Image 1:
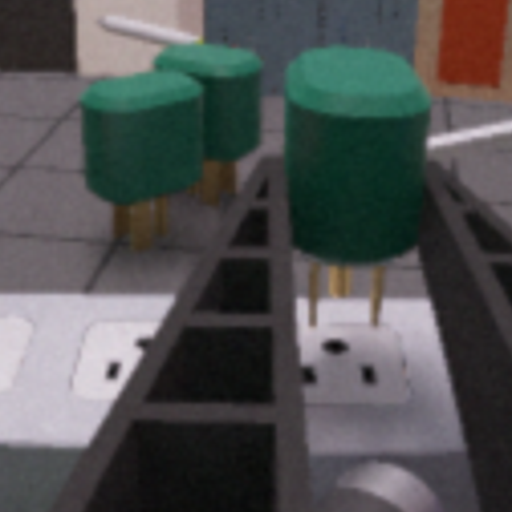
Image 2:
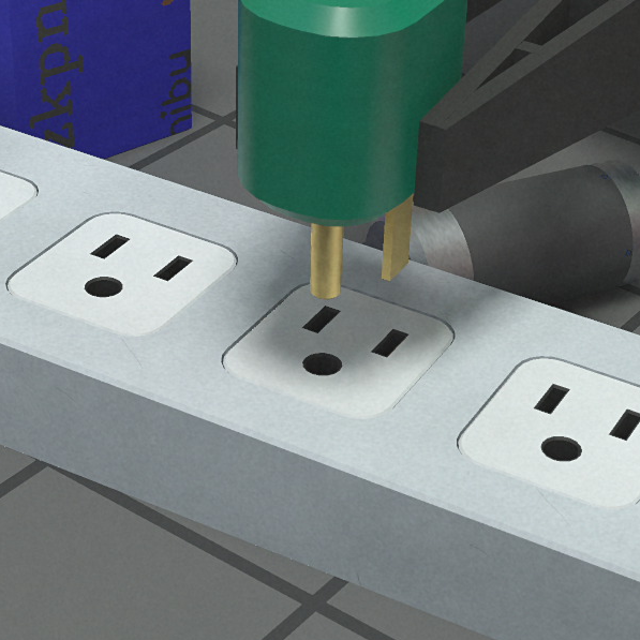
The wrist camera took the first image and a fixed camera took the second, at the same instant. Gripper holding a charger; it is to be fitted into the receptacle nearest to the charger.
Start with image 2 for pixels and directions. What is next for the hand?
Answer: It's lined up and straight, so guide it straight in.
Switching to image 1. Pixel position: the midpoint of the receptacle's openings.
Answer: [337, 361]
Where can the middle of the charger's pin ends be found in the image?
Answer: [341, 308]
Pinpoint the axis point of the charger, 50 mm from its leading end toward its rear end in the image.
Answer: [356, 78]
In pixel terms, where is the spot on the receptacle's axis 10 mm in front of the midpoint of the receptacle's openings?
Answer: [340, 322]
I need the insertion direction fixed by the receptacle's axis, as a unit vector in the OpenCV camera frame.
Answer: [-0.03, 0.88, 0.48]
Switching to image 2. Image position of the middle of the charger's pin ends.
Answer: [343, 275]
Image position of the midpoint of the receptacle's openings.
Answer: [340, 346]
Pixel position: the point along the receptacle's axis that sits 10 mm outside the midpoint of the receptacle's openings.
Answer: [342, 294]
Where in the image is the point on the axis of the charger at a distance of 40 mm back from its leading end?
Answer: [354, 39]
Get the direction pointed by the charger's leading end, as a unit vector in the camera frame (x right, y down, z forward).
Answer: [-0.08, 0.81, 0.59]
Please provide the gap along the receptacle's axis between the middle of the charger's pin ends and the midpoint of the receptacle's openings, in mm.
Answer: 13.5 mm
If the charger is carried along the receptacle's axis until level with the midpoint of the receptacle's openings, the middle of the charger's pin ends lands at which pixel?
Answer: [340, 346]
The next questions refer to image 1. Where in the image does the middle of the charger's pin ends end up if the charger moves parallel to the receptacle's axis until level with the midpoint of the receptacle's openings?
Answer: [337, 361]
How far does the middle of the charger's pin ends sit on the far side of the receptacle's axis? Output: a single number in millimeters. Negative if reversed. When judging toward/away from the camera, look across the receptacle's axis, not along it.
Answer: 0.0
